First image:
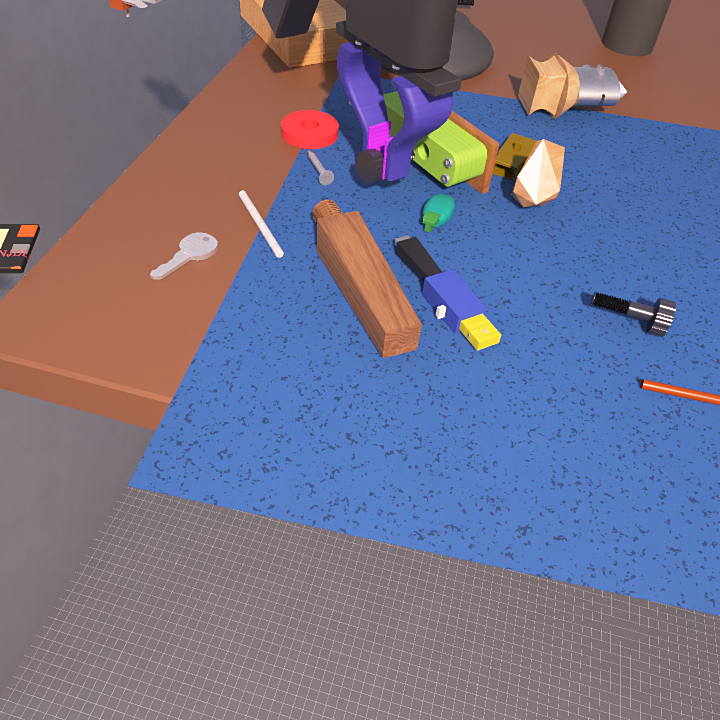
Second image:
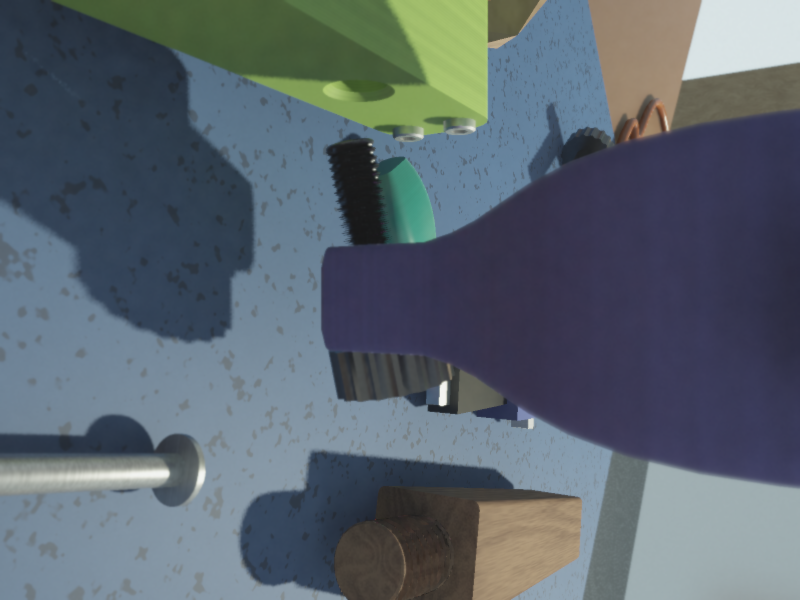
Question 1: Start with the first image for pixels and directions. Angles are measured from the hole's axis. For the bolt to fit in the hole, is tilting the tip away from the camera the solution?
No
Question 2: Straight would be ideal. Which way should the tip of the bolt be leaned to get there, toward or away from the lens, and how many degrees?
Toward the lens, 11°
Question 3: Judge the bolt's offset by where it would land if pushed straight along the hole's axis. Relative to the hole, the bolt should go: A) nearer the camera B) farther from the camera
A
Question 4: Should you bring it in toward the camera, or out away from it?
In toward the camera
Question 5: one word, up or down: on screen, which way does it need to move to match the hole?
down
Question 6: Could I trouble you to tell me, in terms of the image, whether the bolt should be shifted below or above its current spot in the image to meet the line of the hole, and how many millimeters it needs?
Below, 1 mm
